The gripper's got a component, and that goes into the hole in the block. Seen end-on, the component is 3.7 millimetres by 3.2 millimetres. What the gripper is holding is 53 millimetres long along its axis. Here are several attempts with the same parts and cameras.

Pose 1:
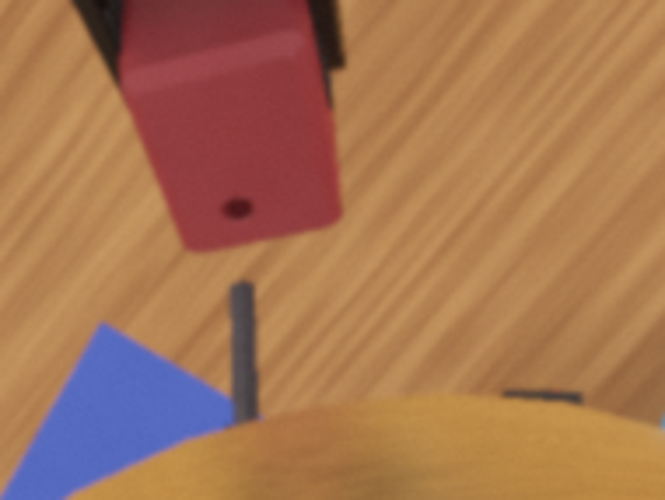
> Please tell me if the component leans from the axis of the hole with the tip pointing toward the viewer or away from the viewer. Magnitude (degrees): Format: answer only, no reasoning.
3° toward
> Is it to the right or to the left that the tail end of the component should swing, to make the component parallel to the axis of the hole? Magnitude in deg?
0°
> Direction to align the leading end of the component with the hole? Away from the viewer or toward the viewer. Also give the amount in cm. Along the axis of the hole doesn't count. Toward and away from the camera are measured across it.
0.2 cm toward
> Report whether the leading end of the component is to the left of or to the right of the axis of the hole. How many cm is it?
0.0 cm

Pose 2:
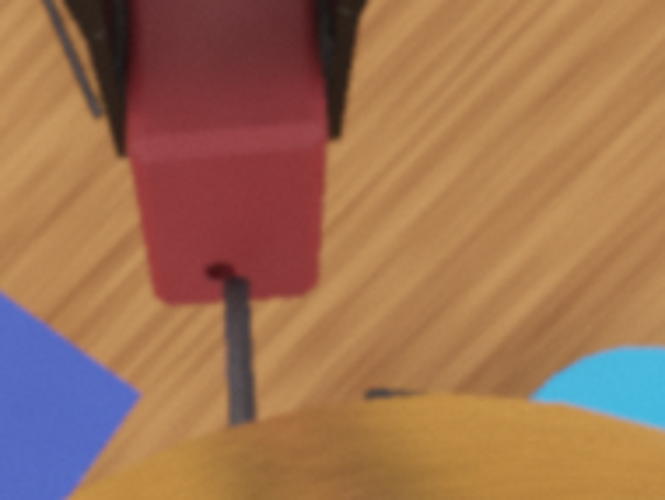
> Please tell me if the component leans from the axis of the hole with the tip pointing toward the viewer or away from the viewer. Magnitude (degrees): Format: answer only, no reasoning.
0°
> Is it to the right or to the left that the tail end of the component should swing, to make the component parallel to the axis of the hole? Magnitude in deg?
0°
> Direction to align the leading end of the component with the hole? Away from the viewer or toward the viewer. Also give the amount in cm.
0.1 cm away
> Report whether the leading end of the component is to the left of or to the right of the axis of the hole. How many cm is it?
0.2 cm right

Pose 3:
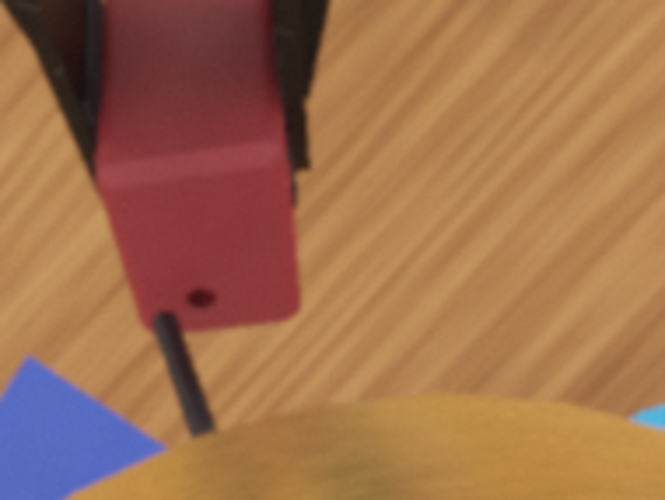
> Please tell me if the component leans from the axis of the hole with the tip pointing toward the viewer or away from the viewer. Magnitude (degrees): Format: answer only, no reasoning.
7° away
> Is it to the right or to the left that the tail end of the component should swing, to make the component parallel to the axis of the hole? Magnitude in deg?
14° left
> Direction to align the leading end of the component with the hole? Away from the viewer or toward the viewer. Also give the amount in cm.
0.1 cm toward
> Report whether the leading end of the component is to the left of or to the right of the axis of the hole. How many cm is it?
0.5 cm left
